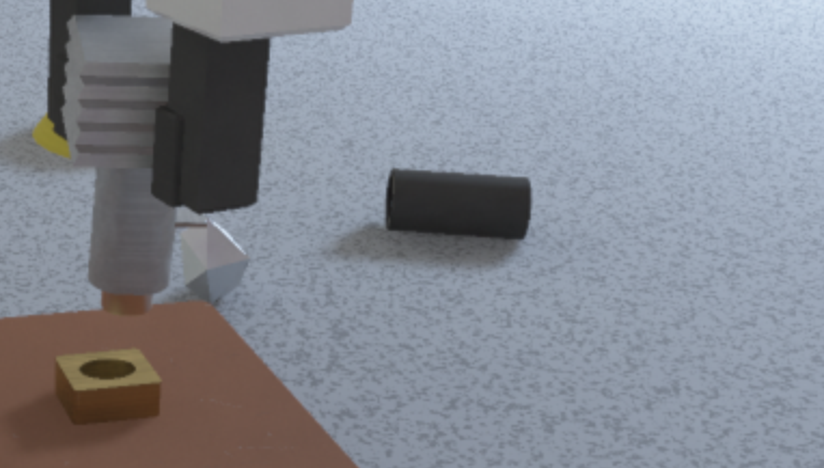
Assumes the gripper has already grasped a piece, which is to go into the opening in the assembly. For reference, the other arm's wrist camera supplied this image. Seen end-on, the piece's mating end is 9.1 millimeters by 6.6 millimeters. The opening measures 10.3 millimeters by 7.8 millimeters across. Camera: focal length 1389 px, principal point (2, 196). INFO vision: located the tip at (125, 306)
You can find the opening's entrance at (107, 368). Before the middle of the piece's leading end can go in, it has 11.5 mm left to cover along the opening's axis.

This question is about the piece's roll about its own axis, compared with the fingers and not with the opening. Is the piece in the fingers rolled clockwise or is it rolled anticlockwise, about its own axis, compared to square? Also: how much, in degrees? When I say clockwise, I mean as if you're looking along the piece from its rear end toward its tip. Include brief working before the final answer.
Across its tip, its midline runs from (101, 306) to (149, 307)
Square in the fingers, that would run from (104, 311) to (147, 302)
So it's rolled about 22° clockwise
=> Clockwise, 22°

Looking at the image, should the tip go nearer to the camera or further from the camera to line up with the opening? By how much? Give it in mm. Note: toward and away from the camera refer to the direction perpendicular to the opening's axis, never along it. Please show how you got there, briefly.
Tip at (125, 306), opening at (107, 368)
Gap along the axis ≈ 11.5 mm
Pushed straight in, it lands at (122, 365)
Its miss has a component of 3.9 px further from the camera
Scale that way ≈ 2.57 px/mm
Offset = 3.9 / 2.57 = 1.5 mm
=> Nearer, 1.5 mm

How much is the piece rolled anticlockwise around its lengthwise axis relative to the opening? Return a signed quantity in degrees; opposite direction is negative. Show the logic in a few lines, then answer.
Across its tip, its midline runs from (101, 306) to (149, 307)
Matched to the opening, that would run from (102, 308) to (148, 304)
So it's rolled about 11° clockwise
=> -11

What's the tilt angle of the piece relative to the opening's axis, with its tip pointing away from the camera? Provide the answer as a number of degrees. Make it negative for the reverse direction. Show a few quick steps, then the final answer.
Tip at (125, 306)
30 mm back along its center line: (140, 152)
If it were straight, that would be at (134, 144)
The difference has a component of 6.2 px nearer to the camera
At about 1.85 px/mm, that's 6.2 / 1.85 = 3.4 mm
Its rear end leans asin(3.4 / 30) = 7° that way, so its tip points further from the camera
=> +7

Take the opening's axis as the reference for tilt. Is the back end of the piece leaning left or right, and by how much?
Right, 2°

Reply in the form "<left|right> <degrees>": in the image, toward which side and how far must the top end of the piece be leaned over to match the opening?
left 2
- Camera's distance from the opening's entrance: 24.9 cm
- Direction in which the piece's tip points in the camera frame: [-0.04, 0.89, 0.45]
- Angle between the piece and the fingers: 7°
